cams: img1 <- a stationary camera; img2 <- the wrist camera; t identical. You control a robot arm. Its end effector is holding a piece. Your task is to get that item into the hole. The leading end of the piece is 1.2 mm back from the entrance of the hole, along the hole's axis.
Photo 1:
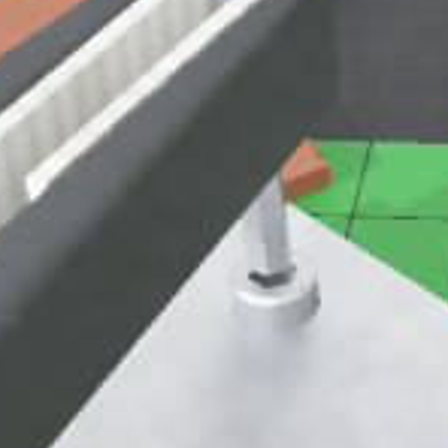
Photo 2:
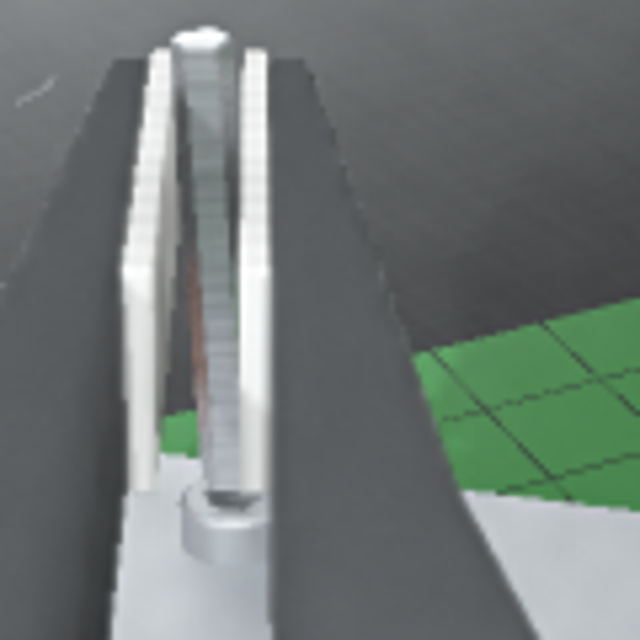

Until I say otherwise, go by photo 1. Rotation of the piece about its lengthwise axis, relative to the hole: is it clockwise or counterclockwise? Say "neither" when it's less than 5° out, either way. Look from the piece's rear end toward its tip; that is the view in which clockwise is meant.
Counterclockwise
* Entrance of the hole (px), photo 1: x=272, y=272
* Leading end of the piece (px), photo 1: x=270, y=262
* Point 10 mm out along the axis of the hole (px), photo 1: x=263, y=180
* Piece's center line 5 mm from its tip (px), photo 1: x=263, y=215
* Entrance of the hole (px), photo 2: x=233, y=494
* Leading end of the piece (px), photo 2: x=232, y=481
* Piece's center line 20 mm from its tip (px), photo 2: x=213, y=214
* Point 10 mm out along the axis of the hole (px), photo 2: x=230, y=366
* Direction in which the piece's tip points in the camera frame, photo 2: [0.06, 0.93, 0.37]
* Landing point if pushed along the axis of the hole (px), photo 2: x=232, y=495
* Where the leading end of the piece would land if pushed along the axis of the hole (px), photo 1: x=271, y=273
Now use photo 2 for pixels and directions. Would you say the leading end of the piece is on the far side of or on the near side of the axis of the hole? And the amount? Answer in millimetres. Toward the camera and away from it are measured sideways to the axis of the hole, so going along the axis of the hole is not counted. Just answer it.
0.1 mm to the near side
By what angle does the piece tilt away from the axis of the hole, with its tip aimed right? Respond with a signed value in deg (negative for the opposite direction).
2
